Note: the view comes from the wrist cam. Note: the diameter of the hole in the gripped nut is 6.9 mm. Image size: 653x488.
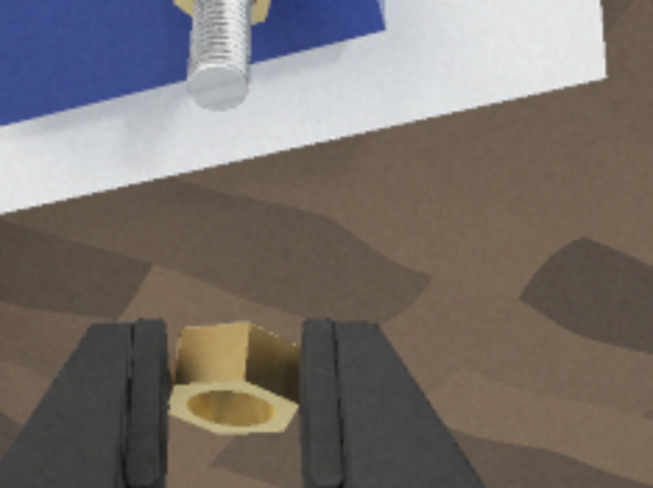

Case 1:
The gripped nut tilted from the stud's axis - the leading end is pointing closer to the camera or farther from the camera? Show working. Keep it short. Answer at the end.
If it were straight, the gripped nut would be seen about 54° from end-on
It's seen about 64° from end-on
Its back end leans 64 - 54 = 10° farther from the camera, so its leading end points closer to the camera
Answer: closer
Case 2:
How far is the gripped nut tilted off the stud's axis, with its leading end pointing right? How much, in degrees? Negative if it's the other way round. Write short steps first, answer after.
Leading end at (237, 350)
10 mm back along its center line: (224, 468)
If it were straight, that would be at (232, 459)
The difference has a component of 6.8 px left
At about 13.3 px/mm, that's 6.8 / 13.3 = 0.5 mm
Its back end leans asin(0.5 / 10) = 3° that way, so its leading end points right
Answer: 3
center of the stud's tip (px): (217, 89)
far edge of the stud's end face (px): (216, 112)
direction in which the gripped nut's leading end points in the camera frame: [0.10, -0.90, 0.42]
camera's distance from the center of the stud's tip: 10.6 cm
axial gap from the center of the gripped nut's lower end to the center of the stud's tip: 29.8 mm
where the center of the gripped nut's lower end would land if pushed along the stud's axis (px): (249, 96)
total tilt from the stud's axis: 10°
